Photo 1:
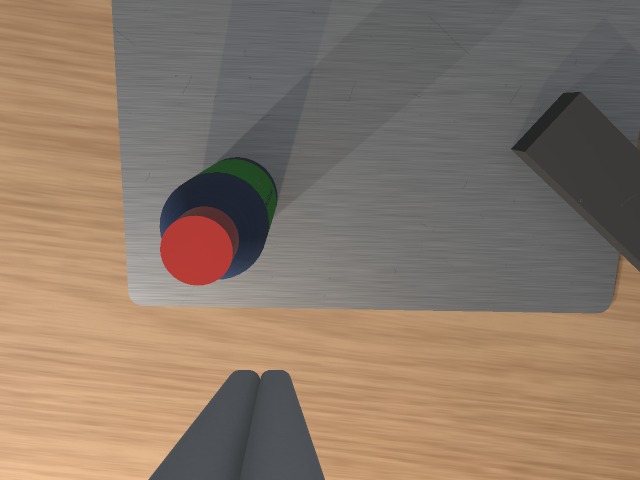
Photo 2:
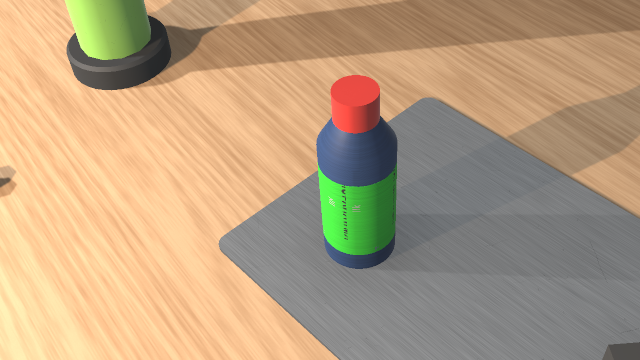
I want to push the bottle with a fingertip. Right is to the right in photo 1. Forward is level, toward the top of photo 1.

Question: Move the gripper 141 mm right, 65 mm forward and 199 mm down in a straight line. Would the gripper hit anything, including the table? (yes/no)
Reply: no
